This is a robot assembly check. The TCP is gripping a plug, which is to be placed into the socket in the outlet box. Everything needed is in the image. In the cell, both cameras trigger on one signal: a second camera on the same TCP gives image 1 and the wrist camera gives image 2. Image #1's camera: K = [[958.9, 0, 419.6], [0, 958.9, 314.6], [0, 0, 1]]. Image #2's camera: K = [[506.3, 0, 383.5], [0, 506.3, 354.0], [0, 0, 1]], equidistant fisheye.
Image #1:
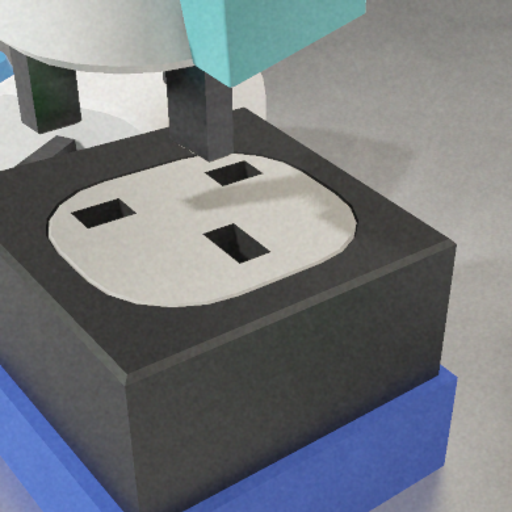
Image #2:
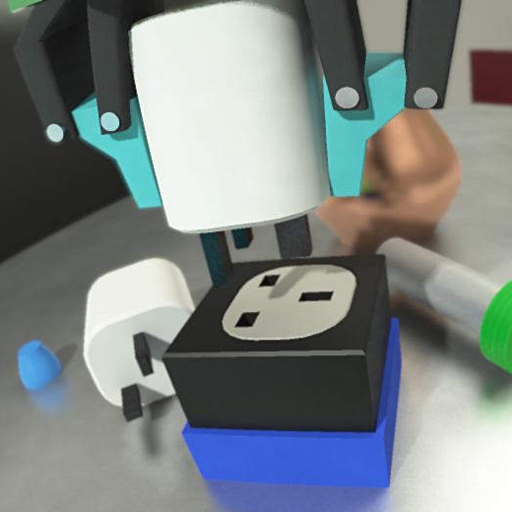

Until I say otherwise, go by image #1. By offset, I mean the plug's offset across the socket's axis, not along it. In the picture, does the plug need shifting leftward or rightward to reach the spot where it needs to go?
It needs shifting rightward.
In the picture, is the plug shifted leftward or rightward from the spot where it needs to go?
It's shifted leftward.
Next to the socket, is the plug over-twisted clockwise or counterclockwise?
counterclockwise
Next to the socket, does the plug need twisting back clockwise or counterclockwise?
clockwise
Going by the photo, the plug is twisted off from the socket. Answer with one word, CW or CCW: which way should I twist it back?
CW
